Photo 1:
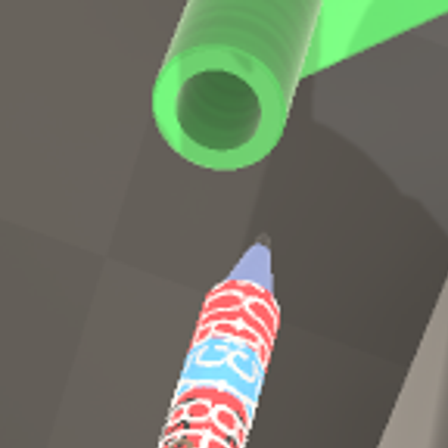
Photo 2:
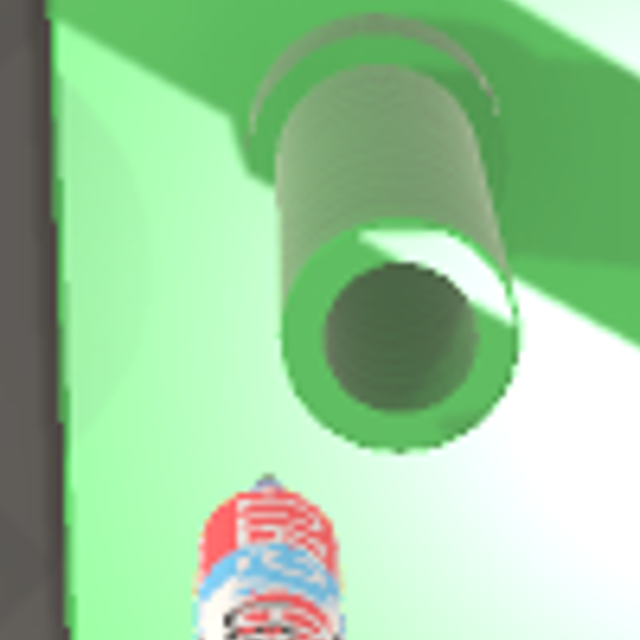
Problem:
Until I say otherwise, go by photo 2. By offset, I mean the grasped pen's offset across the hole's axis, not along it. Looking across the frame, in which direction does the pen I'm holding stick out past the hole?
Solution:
To the left.
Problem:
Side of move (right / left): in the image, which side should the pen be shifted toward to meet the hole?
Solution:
Right
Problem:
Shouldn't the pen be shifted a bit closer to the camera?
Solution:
Yes
